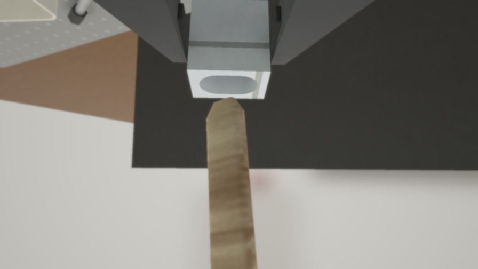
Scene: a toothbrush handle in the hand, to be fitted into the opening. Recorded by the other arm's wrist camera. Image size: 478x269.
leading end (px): (224, 101)
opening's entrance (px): (228, 85)
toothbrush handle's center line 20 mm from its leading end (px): (228, 177)
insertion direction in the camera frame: [0.00, -0.94, 0.33]
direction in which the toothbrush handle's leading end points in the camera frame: [-0.07, -0.90, 0.43]
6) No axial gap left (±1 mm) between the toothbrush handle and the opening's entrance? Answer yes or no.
no
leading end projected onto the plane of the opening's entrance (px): (224, 65)
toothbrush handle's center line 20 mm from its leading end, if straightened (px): (222, 179)
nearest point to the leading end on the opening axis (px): (228, 118)
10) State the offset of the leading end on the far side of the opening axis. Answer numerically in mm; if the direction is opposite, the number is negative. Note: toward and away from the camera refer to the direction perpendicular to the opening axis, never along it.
-11.1
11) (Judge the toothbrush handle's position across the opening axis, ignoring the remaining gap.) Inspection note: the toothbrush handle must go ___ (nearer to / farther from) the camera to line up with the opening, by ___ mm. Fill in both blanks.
Farther from, 11.1 mm
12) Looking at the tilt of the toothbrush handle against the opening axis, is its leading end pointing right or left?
left
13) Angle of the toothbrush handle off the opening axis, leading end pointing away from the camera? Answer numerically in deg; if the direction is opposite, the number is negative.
6
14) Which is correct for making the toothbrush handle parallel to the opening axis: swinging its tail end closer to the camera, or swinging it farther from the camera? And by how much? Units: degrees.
6° farther
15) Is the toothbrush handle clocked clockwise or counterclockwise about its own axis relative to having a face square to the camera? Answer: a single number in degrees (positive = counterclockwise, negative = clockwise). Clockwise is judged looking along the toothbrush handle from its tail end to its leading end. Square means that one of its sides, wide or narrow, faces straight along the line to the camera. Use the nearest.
30
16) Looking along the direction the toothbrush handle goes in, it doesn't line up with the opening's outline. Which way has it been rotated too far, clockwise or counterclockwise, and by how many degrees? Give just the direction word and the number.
counterclockwise 32
